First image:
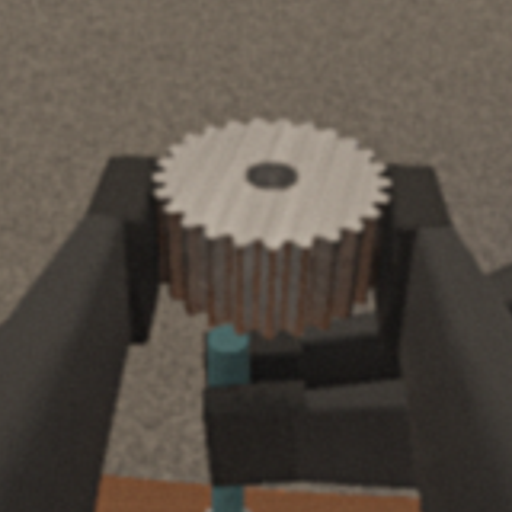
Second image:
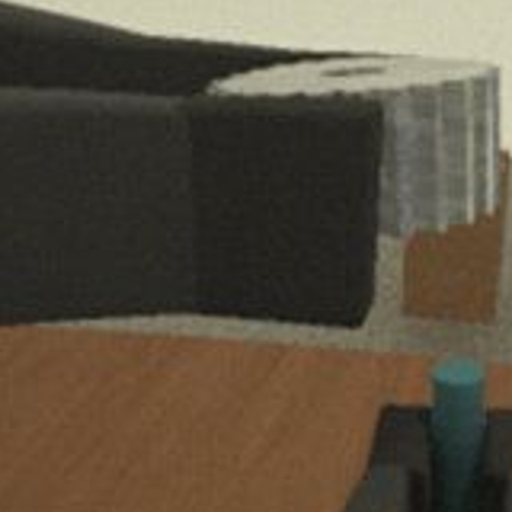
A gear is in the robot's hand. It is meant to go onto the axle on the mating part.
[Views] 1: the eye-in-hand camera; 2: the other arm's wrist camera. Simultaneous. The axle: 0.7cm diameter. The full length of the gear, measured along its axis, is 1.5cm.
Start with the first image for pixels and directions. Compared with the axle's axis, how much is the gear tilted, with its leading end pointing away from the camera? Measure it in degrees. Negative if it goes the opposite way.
2
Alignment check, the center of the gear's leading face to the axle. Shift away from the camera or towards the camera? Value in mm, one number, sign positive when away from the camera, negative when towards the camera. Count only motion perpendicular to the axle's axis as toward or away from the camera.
11.1
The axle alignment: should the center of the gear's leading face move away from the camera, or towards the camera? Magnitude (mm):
Away, 11.1 mm
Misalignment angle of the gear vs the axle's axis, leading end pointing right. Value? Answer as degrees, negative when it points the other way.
0
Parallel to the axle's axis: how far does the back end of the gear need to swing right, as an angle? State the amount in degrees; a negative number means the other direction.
0
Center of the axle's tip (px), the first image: [227, 338]
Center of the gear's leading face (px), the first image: [268, 262]
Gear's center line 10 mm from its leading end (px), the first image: [270, 205]
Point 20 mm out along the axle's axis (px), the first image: [227, 243]
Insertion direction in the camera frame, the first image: [-0.02, 0.83, 0.56]
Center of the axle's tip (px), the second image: [458, 371]
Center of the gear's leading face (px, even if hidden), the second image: [361, 199]
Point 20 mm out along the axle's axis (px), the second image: [461, 224]
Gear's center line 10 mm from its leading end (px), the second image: [356, 113]
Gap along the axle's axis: 24.6 mm
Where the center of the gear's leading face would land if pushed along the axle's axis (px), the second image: [367, 390]
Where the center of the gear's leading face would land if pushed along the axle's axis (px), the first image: [263, 384]
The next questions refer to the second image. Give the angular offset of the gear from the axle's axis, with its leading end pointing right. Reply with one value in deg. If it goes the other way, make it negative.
2
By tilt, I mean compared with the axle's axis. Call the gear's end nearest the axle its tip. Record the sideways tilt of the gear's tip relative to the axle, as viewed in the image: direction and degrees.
Right, 2°
